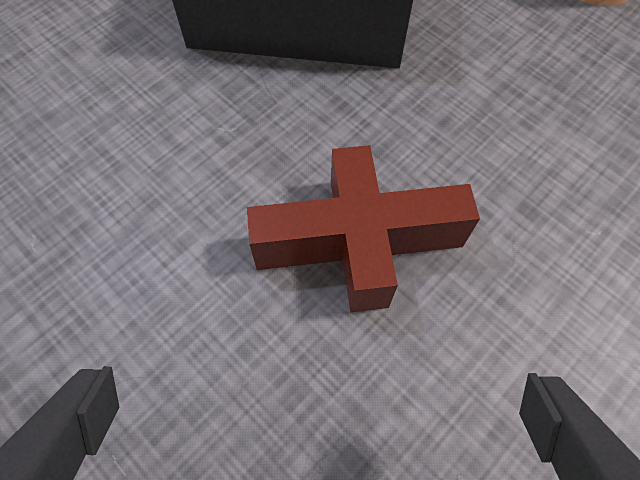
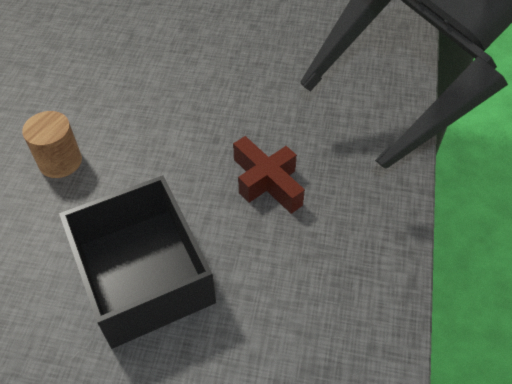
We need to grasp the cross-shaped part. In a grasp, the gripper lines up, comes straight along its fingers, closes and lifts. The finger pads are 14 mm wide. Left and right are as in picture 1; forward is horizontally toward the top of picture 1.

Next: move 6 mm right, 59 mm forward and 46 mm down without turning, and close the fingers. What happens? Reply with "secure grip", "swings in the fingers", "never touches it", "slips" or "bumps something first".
secure grip
